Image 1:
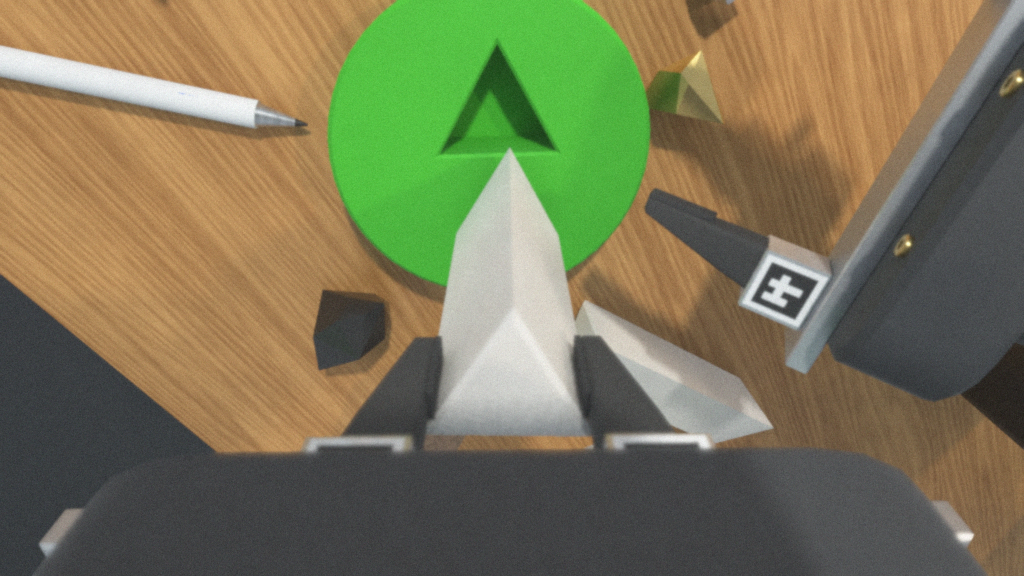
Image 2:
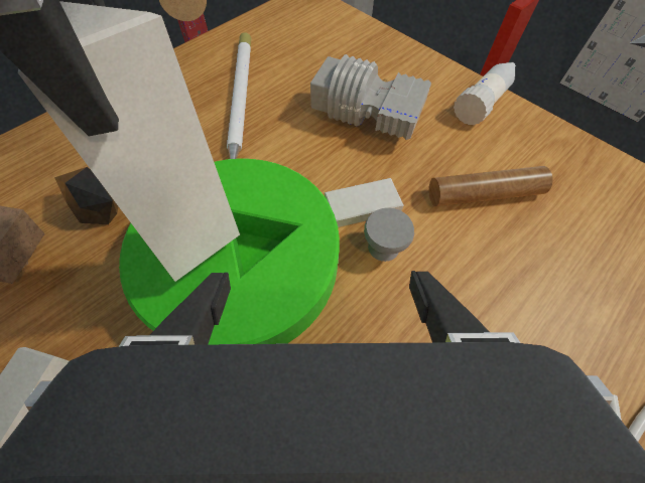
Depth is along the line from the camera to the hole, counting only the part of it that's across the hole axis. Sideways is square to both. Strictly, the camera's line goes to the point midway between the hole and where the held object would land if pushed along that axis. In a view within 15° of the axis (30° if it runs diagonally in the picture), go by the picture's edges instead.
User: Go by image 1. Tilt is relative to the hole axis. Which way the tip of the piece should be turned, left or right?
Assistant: It should be turned to the left.

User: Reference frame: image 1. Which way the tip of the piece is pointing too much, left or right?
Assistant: It points too much to the right.

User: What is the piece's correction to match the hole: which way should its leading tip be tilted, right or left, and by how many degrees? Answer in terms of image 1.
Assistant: Left, 5 degrees

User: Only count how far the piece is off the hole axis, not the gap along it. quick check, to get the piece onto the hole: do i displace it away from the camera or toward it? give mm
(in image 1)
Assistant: toward the camera, 26.7 mm

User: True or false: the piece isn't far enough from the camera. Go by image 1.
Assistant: False

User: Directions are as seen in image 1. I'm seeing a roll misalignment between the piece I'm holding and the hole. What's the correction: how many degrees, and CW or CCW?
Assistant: 2° CCW

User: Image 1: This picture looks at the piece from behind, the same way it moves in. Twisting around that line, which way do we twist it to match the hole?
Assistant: Counterclockwise.

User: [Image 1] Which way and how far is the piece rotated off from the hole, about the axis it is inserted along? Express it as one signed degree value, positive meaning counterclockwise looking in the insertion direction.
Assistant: -2°
